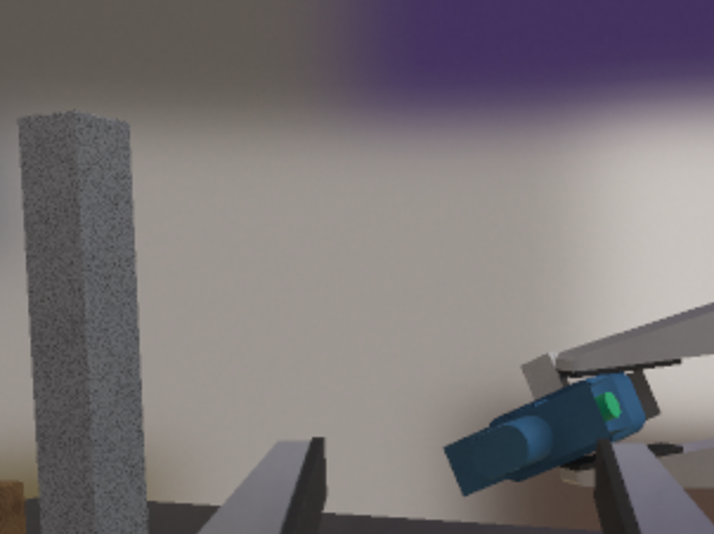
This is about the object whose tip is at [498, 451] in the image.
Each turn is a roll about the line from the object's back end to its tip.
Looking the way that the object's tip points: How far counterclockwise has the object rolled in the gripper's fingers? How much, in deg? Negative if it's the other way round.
-23.2
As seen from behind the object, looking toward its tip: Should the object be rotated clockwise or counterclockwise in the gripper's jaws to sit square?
counterclockwise
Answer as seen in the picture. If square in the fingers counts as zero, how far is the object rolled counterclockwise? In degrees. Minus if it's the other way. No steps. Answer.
23.2
